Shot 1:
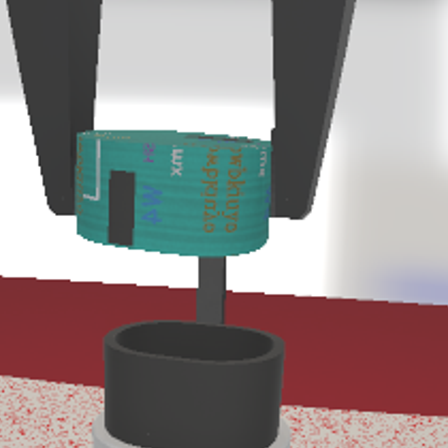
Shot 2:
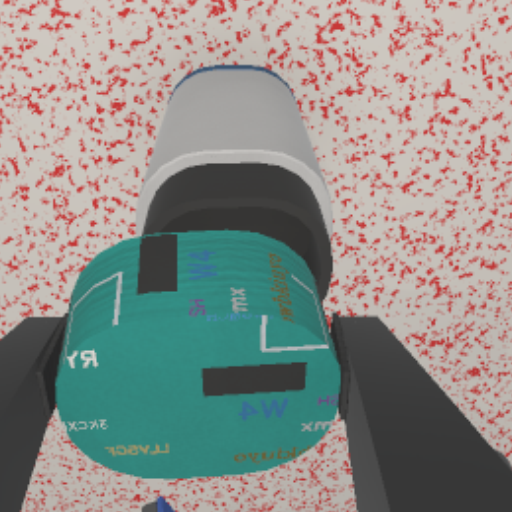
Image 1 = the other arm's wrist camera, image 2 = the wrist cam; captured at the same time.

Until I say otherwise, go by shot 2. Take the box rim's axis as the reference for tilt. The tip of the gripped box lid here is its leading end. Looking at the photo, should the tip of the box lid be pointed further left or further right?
It should be pointed further right.

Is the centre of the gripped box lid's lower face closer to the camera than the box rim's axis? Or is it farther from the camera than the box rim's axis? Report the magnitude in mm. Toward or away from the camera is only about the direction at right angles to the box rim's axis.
closer, 3.4 mm

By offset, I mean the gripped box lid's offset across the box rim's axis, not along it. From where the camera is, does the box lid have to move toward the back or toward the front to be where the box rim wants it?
back

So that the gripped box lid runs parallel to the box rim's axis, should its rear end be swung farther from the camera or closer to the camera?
closer

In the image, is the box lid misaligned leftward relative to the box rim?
Yes
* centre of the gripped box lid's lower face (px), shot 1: [171, 233]
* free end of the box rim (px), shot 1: [194, 339]
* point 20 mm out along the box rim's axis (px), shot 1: [197, 256]
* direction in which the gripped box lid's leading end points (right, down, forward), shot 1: [-0.04, 0.94, 0.33]
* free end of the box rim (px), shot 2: [235, 270]
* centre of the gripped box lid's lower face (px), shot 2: [195, 316]
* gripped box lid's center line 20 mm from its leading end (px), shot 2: [198, 392]
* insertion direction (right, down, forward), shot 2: [-0.04, -0.58, 0.81]
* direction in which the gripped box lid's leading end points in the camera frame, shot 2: [-0.10, -0.67, 0.74]
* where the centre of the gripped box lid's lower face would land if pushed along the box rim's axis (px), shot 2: [199, 255]
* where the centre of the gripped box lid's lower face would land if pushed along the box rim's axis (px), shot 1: [169, 332]
